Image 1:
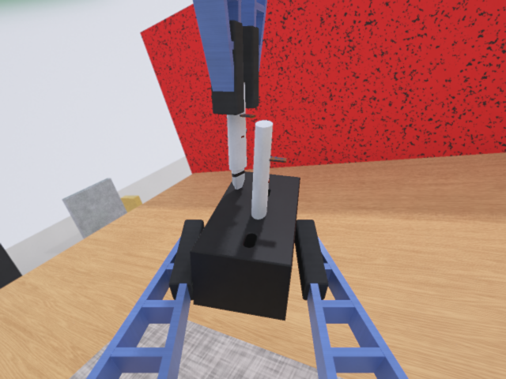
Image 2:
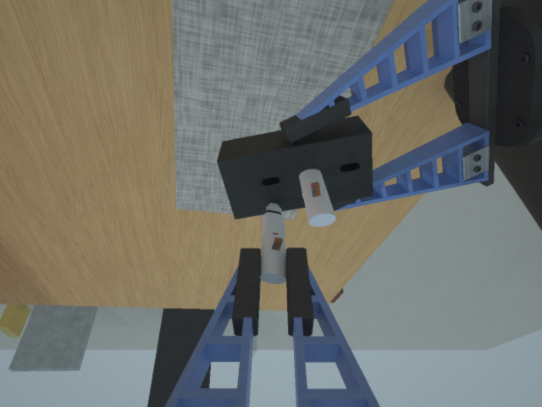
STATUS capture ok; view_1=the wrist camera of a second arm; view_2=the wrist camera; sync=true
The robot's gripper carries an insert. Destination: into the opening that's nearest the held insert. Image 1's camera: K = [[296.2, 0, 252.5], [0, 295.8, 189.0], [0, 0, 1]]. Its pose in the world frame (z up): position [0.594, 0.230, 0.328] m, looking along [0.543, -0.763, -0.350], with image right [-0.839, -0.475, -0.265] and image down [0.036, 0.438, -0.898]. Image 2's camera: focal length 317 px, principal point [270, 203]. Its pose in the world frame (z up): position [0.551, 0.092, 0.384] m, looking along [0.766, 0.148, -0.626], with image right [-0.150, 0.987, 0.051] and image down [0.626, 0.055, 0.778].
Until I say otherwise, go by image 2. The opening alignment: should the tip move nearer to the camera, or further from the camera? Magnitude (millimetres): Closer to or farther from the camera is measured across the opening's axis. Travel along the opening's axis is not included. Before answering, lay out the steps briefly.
Image 2: tip at [273, 204], opening at [270, 181]
Image 1: tip at [238, 187], opening at [265, 192]
Let g be the gap along the axis, d the offset away from image 2's camera, and s the offset to the right in image 2
s ≈ 0.9 mm
In image 2 it looks 12.3 mm out along the axis: 0.48 g + 0.87 d = 12.3
In image 1 it looks 1.4 mm out along the axis: 0.89 g + 0.11 d - 0.44 s = 1.4
Solving: g = 0.3 mm, d = 14.0 mm
Answer: Nearer, 14.0 mm
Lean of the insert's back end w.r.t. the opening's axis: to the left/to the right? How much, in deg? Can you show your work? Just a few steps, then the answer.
Tip at [273, 204]
50 mm back along its center line: [273, 277]
If it were straight, that would be at [277, 272]
The difference has a component of 4.4 px to the left
At about 2.45 px/mm, that's 4.4 / 2.45 = 1.8 mm
Its back end leans asin(1.8 / 50) = 2° that way, so its tip points to the right
Answer: Left, 2 degrees
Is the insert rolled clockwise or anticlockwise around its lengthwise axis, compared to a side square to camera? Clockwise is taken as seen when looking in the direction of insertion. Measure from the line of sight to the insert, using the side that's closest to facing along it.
Clockwise
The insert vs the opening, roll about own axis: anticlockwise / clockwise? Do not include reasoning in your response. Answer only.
Clockwise
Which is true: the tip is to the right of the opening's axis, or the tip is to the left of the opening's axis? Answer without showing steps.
Right
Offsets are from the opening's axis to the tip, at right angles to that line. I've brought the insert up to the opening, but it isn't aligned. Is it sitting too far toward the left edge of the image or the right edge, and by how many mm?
The right edge, 0.9 mm
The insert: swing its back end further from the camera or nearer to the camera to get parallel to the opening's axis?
Nearer
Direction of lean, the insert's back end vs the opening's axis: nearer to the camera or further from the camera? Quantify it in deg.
Further, 4 degrees
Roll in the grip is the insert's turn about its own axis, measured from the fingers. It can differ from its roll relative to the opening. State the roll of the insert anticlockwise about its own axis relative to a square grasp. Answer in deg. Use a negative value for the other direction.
-15
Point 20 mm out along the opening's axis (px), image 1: [268, 154]
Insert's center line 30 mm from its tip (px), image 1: [236, 129]
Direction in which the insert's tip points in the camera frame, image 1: [0.01, 0.92, 0.39]
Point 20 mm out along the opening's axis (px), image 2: [271, 202]
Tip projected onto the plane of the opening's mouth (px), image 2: [273, 204]
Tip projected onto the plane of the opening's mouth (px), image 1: [238, 188]
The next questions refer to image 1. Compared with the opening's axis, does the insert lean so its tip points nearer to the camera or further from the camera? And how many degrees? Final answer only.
Nearer, 3 degrees
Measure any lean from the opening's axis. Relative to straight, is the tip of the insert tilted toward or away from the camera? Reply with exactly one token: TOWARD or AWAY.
TOWARD
